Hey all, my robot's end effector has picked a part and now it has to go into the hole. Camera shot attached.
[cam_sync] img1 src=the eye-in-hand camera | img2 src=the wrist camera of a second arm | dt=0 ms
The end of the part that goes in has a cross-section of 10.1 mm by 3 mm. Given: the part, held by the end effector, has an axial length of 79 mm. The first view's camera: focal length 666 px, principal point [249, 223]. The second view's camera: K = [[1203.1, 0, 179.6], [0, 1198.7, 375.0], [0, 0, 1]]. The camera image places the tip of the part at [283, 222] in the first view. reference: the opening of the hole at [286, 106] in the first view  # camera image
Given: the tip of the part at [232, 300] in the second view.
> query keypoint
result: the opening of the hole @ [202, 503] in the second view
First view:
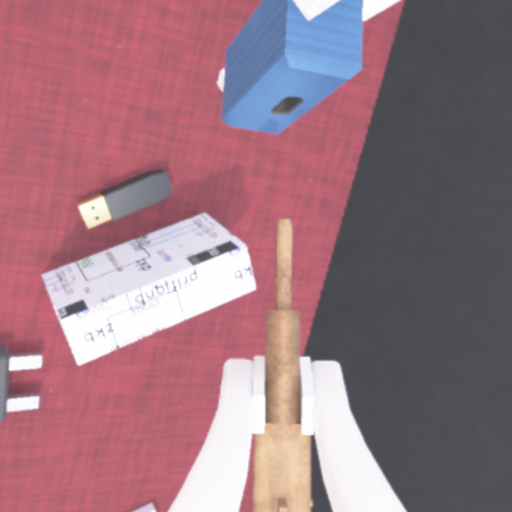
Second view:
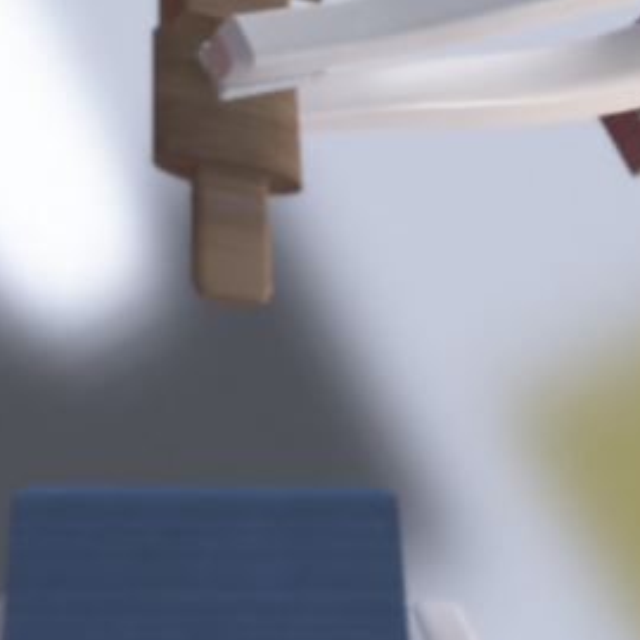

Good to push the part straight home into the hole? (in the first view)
Not yet. Tilt the part's rear end 2° left, pivoting on its tip. Twist it 20° clockwise, as seen from its rear end. Move the part 1 mm left and 4 mm farther from the camera. Then slide it straight in.
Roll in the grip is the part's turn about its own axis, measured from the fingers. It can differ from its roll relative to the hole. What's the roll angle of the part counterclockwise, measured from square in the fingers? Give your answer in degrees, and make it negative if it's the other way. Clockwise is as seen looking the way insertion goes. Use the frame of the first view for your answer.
0
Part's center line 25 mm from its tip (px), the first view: [282, 350]
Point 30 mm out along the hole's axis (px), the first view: [279, 245]
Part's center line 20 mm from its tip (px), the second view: [228, 160]
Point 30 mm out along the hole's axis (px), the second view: [200, 268]
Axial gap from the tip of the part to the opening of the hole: 26 mm
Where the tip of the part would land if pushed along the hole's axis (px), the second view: [236, 505]
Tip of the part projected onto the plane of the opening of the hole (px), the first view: [290, 99]
